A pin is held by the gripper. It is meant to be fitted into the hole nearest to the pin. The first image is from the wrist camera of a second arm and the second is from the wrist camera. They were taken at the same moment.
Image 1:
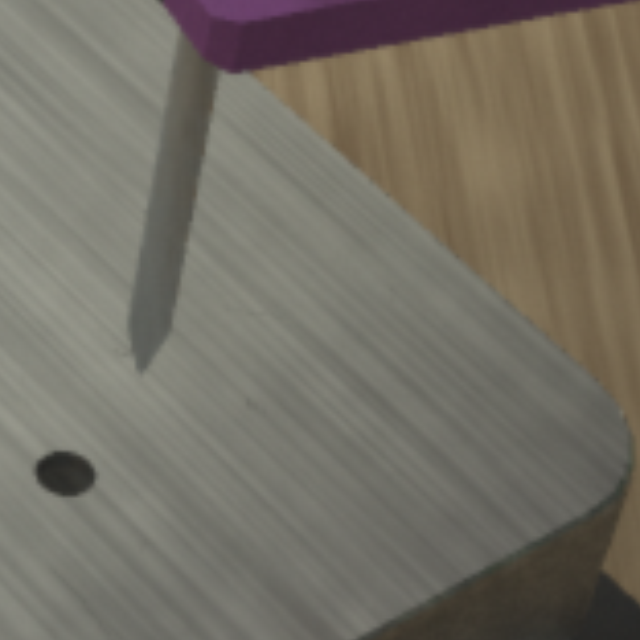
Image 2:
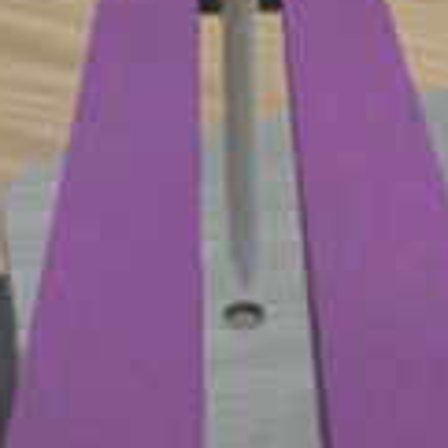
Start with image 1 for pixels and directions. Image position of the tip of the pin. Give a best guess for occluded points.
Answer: [140, 372]

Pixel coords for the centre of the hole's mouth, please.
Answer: [65, 473]

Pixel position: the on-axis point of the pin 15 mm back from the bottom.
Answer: [168, 217]

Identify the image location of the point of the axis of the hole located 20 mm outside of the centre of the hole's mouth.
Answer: [99, 274]

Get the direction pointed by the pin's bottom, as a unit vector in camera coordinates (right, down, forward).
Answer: [-0.03, 0.66, 0.75]

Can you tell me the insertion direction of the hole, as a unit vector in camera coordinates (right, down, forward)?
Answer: [-0.03, 0.66, 0.75]

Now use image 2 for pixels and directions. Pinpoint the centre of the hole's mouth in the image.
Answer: [243, 316]

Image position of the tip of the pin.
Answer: [245, 288]

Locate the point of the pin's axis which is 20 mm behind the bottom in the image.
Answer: [241, 123]

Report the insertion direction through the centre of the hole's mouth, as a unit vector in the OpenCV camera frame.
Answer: [0.04, 0.90, 0.44]

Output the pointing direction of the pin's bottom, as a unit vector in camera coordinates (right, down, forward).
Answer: [0.03, 0.90, 0.44]

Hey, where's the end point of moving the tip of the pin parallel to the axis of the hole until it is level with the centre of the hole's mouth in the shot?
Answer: [247, 352]

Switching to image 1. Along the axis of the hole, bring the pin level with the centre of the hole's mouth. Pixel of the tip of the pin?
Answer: [125, 453]

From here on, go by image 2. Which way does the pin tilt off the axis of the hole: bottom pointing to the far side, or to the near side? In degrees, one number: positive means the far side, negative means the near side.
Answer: 0

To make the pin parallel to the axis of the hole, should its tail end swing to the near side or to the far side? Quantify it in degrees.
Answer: 0°

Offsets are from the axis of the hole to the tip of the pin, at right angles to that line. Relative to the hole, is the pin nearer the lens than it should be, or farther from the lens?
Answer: Nearer

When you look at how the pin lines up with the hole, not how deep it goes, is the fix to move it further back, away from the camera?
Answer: Yes

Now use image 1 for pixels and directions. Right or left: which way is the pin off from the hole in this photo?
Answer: It's off to the right.
